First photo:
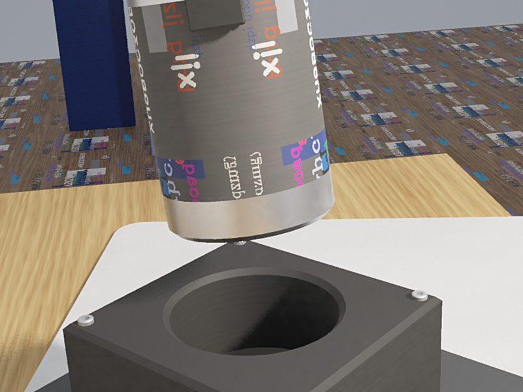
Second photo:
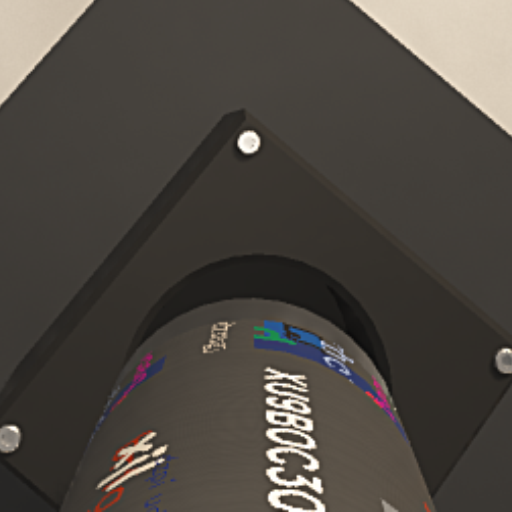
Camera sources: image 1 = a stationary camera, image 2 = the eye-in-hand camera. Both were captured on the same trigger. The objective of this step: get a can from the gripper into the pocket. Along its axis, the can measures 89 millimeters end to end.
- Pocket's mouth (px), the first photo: [254, 307]
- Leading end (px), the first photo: [252, 217]
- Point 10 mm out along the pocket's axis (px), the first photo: [252, 279]
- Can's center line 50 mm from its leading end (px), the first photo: [227, 63]
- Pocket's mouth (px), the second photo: [257, 397]
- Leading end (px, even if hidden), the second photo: [250, 446]
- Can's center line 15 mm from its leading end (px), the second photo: [249, 492]
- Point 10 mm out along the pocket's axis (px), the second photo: [263, 413]
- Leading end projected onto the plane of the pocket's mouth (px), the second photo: [234, 393]
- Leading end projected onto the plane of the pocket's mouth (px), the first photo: [256, 300]

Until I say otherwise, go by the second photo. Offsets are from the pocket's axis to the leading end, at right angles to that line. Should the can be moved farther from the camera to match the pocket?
Yes

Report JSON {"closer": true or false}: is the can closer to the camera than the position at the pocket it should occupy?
{"closer": true}

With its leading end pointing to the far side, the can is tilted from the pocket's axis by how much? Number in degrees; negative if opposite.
-3

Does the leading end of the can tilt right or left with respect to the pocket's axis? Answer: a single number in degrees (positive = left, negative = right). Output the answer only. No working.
-9

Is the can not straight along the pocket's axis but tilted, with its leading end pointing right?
Yes

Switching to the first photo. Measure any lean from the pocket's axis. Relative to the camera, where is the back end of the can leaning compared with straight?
Away from the camera
